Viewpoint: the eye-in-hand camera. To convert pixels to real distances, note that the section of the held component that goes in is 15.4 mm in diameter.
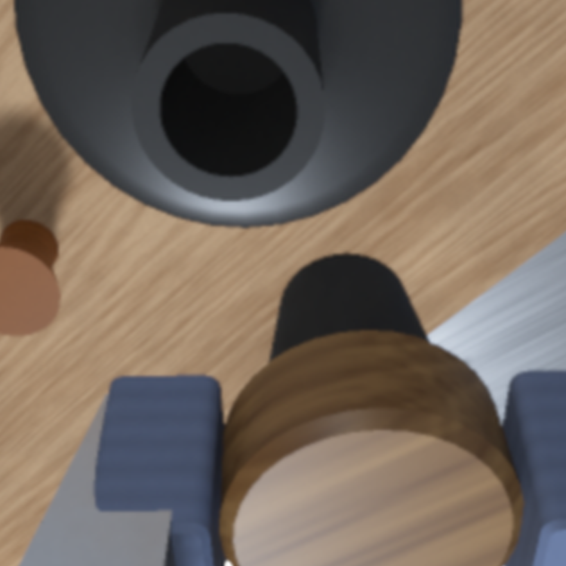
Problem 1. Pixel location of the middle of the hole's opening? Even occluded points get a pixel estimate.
(228, 112)
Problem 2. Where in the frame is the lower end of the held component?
(343, 309)
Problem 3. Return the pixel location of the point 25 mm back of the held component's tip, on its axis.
(367, 493)
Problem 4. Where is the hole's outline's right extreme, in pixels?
(297, 112)
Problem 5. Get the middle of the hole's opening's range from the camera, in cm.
12.2 cm
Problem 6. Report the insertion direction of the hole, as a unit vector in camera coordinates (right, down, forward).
[0.00, -0.57, 0.82]
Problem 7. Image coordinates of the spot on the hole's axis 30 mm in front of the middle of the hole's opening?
(214, 231)
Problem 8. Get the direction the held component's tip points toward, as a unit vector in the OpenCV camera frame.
[-0.02, -0.60, 0.80]
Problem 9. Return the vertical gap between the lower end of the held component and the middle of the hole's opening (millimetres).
31.6 mm
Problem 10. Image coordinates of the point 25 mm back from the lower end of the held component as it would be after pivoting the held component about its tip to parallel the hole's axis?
(360, 485)
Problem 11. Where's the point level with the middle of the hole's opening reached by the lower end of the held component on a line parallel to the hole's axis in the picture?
(330, 171)
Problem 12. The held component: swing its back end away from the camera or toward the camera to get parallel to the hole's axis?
toward
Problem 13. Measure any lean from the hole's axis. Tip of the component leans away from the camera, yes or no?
No
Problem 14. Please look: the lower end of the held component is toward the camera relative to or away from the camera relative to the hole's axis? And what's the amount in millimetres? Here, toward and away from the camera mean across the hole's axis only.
away, 7.1 mm
